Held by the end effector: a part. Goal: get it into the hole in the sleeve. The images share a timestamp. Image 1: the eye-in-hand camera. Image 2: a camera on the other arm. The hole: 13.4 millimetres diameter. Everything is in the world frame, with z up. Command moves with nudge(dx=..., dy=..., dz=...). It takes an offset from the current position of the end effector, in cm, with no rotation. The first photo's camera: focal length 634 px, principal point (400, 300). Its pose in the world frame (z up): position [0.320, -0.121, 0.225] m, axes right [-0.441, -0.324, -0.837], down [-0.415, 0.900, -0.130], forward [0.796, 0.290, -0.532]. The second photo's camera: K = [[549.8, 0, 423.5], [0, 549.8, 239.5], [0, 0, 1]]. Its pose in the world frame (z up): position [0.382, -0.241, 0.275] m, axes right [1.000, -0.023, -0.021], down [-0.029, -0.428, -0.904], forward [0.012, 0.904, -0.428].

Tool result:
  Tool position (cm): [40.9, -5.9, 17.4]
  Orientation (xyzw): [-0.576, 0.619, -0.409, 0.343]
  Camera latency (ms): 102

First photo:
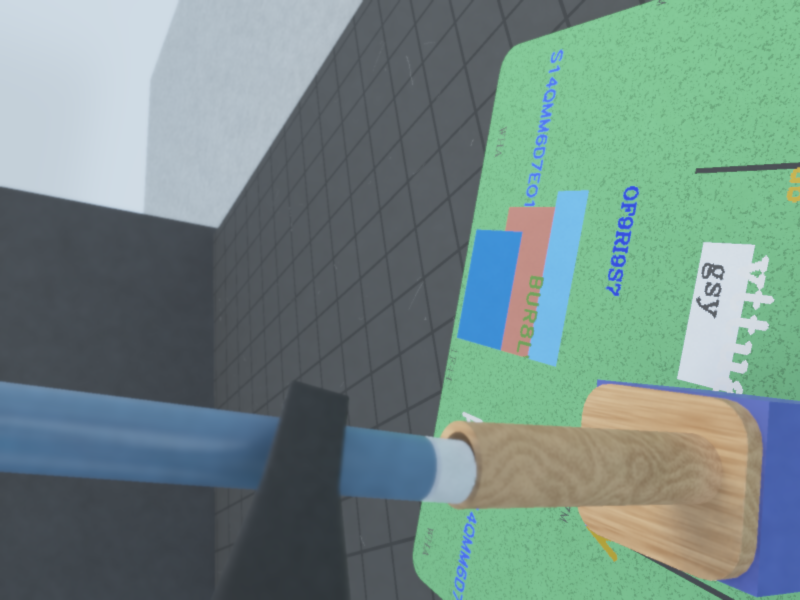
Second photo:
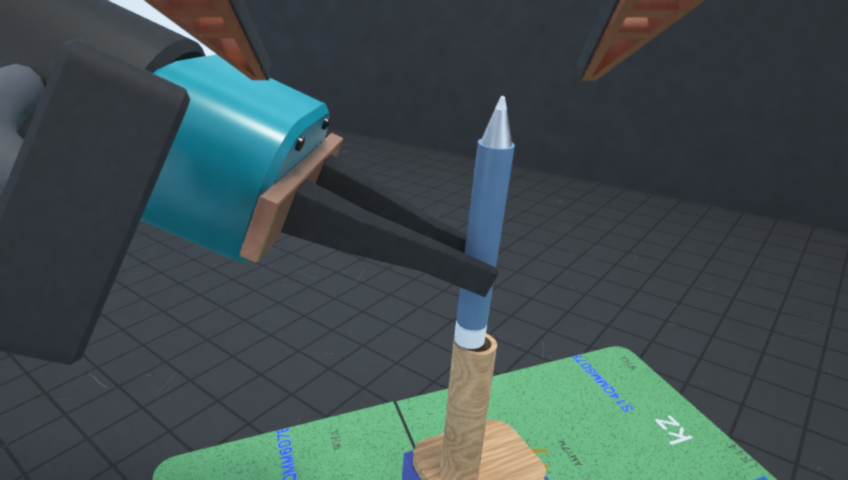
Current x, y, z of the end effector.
[40.9, -5.9, 17.4]
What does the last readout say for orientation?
[-0.576, 0.619, -0.409, 0.343]
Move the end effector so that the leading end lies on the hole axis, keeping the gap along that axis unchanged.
nudge(dx=0.3, dy=0.0, dz=0.0)
